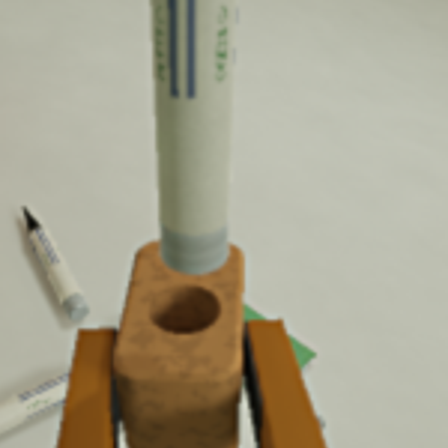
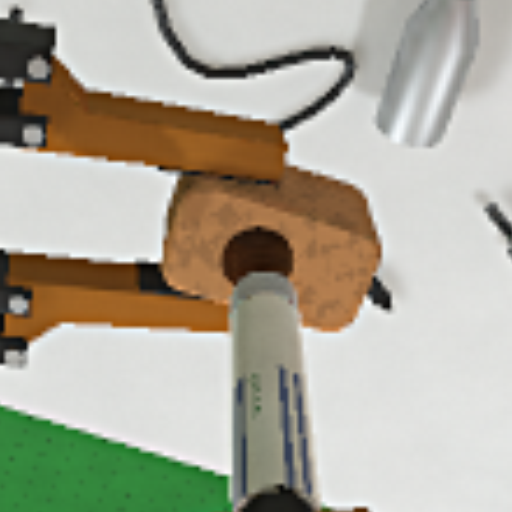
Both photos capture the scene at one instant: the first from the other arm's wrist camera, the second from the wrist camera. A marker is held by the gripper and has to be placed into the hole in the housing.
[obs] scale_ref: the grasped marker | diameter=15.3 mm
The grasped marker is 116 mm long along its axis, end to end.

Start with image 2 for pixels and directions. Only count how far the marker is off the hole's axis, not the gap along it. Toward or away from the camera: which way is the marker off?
Away from the camera
